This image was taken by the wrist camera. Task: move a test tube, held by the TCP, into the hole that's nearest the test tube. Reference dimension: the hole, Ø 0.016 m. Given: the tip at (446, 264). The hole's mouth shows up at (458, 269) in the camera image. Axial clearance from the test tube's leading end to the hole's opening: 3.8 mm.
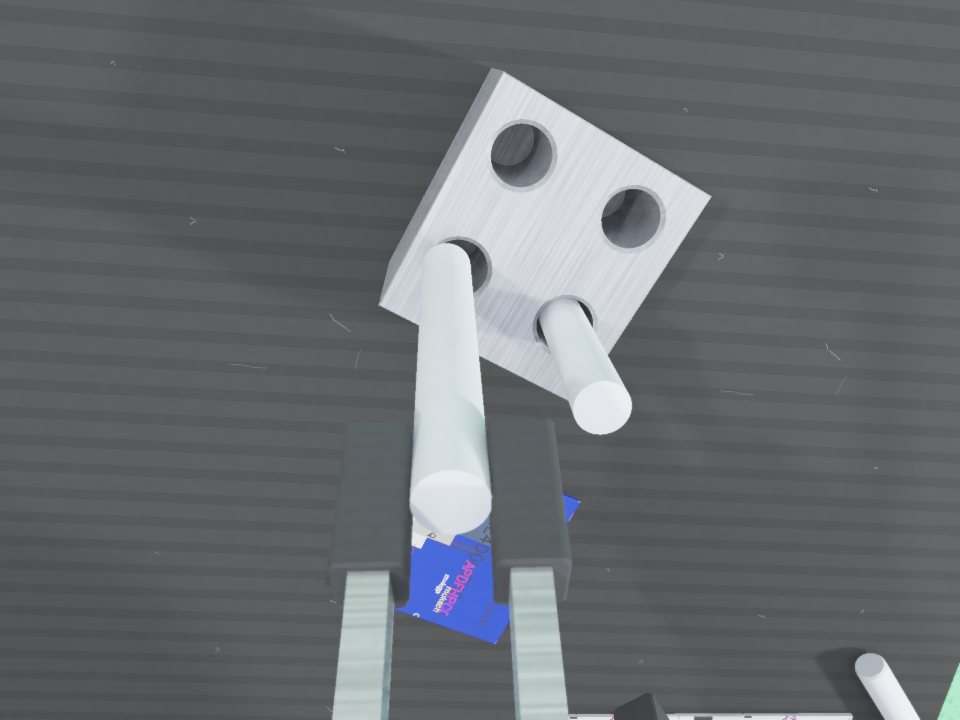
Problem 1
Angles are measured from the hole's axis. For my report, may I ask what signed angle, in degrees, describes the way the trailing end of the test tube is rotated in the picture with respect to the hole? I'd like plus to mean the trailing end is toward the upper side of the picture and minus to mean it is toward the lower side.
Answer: -7°

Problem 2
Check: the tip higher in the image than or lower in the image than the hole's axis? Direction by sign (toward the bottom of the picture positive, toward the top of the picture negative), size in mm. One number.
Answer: -2
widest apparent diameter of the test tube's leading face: 43 px
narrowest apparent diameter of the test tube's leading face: 40 px
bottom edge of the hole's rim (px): (458, 298)
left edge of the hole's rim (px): (428, 270)
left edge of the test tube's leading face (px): (424, 264)
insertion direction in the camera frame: [-0.05, -0.37, 0.93]
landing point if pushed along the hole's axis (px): (446, 261)
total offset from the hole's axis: 4 mm
